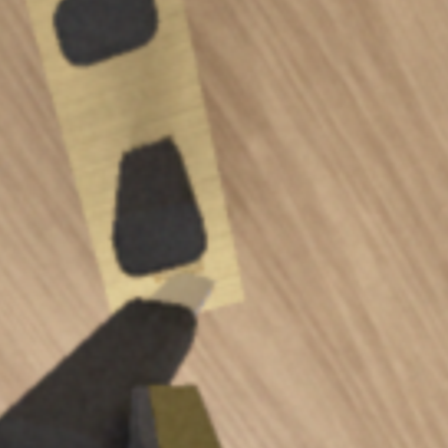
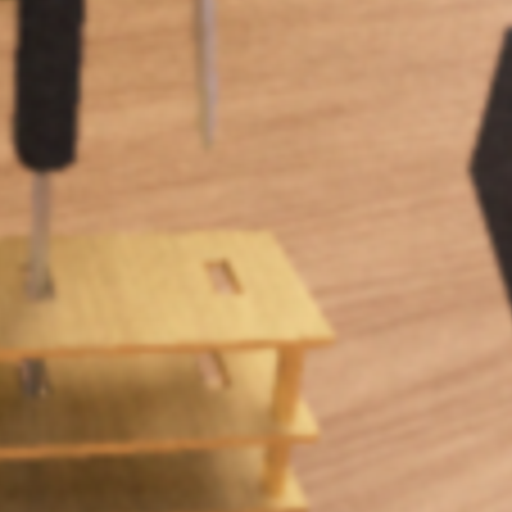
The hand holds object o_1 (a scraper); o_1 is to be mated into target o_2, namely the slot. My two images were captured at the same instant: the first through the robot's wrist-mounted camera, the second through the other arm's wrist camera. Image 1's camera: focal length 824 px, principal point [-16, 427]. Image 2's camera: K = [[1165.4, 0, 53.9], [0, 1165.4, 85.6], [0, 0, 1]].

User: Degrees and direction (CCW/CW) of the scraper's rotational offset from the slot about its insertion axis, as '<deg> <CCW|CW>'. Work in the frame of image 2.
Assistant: 22 CW

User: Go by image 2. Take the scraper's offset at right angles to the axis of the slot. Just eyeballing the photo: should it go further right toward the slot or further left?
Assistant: It should go further right.

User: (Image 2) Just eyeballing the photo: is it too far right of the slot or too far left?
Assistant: It's too far left.

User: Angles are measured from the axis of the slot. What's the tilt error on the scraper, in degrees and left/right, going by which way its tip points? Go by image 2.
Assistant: 6° right

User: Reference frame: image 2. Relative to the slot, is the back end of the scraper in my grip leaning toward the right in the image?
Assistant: No

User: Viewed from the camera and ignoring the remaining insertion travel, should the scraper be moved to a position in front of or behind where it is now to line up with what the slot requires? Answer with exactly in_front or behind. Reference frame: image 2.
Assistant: in_front

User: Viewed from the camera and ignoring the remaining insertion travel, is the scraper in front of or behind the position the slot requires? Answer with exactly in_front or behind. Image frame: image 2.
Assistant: behind

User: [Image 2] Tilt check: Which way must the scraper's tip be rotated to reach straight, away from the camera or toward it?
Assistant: The tip must be rotated 11° toward the camera.

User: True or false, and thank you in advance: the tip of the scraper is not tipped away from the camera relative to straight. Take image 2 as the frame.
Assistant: False

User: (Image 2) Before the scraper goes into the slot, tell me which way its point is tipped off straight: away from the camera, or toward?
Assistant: Away
